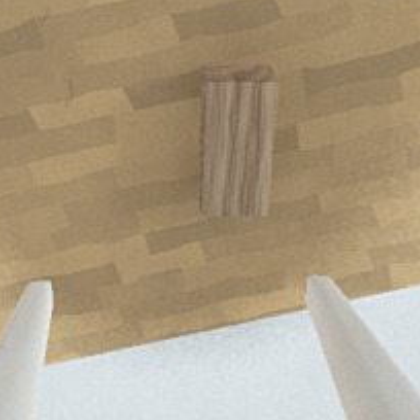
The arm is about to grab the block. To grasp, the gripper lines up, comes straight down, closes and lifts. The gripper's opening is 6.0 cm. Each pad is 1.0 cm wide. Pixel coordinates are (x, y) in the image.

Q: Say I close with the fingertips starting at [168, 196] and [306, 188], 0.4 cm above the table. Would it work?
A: Yes
